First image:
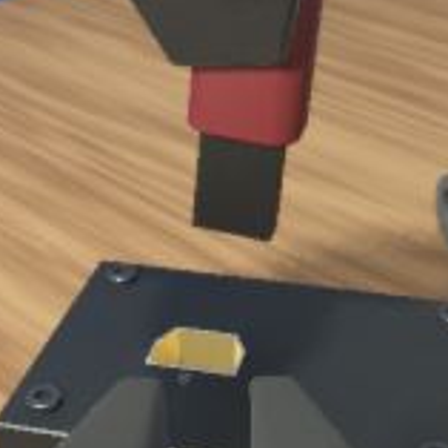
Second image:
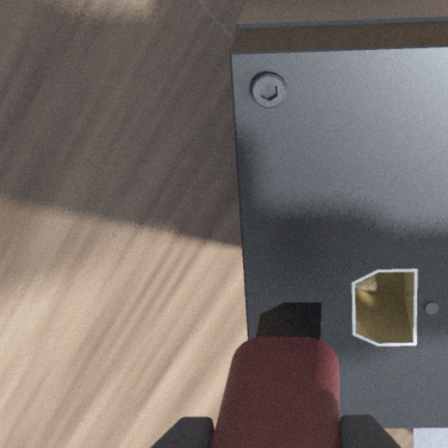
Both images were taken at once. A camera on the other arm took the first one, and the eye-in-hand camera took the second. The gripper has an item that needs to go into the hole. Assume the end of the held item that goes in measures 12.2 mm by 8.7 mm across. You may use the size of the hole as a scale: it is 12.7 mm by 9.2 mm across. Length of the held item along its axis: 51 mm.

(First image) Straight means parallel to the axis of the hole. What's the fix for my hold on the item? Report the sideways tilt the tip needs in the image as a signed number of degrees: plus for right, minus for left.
6°

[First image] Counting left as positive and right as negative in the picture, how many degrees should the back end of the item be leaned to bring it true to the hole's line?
6°

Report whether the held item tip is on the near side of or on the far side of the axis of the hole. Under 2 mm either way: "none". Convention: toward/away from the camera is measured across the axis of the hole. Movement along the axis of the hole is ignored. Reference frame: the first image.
far side

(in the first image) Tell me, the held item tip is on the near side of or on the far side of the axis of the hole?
far side

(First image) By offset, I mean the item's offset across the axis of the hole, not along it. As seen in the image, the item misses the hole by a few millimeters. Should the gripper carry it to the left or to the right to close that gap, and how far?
To the left, 6.1 mm

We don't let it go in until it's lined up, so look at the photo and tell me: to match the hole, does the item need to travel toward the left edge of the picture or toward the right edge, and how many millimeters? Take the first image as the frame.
Toward the left edge, 6.1 mm
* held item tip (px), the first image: [237, 222]
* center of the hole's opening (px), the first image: [198, 349]
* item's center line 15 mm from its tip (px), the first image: [246, 133]
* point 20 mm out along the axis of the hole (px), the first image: [195, 229]
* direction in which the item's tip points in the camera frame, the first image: [-0.08, 0.92, 0.38]
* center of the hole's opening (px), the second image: [384, 308]
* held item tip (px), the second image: [291, 341]
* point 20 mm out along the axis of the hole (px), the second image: [394, 378]
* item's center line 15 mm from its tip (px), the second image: [286, 391]
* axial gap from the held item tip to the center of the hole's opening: 1.41 cm
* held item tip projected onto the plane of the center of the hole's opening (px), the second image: [293, 295]
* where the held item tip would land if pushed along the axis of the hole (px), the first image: [238, 301]

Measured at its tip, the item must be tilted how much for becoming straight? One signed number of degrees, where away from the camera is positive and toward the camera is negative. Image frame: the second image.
-6°

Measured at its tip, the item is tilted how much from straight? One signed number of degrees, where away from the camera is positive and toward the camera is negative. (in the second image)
+6°
